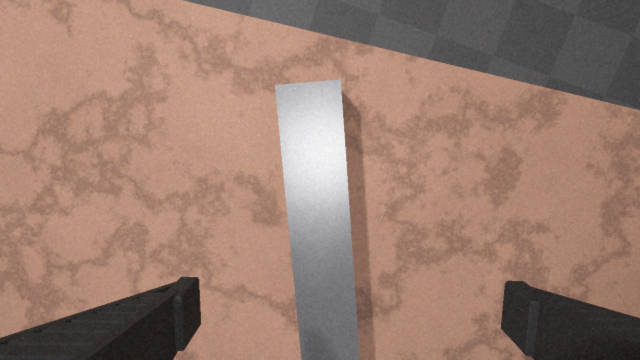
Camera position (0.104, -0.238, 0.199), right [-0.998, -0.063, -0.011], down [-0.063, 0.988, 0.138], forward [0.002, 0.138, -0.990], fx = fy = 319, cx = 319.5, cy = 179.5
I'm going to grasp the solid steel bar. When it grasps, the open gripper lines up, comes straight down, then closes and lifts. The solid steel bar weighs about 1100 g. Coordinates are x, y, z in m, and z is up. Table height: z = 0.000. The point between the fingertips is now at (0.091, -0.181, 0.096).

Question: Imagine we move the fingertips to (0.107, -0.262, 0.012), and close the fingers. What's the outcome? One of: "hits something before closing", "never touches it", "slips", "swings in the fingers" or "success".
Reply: swings in the fingers
